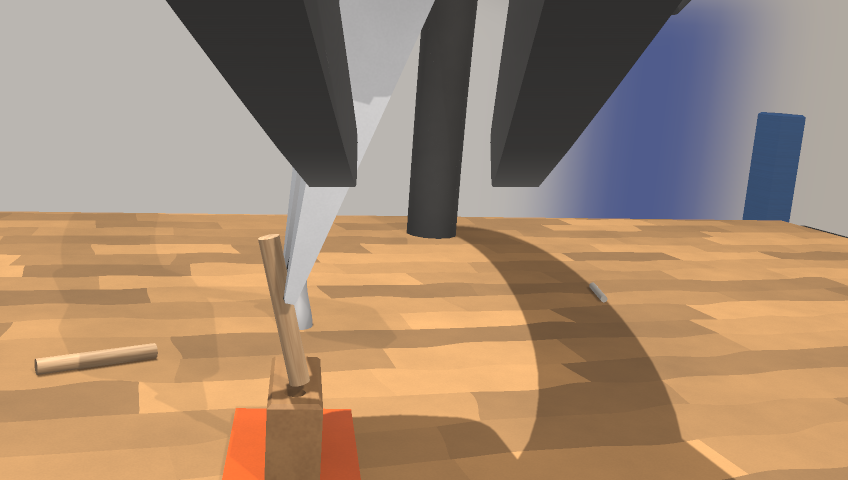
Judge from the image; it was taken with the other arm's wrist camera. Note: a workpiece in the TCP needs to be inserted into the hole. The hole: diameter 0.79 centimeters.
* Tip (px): (299, 382)
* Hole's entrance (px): (295, 392)
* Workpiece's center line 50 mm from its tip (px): (272, 254)
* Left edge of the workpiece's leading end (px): (289, 384)
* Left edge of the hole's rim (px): (284, 392)
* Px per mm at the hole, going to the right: 2.7
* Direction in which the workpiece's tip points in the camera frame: [0.16, 0.96, 0.24]
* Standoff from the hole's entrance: 3.3 mm
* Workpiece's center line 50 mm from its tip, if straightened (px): (304, 251)
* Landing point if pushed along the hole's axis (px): (299, 390)
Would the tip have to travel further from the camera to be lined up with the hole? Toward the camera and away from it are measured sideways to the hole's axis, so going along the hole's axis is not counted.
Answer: No
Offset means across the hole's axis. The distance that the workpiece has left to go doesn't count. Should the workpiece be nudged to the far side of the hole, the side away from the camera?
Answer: No
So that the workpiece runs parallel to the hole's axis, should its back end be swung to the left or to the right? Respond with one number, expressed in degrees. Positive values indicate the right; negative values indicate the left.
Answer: +13
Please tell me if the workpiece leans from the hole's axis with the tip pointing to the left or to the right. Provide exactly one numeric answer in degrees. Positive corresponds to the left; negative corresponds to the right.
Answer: -13
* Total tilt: 13 degrees
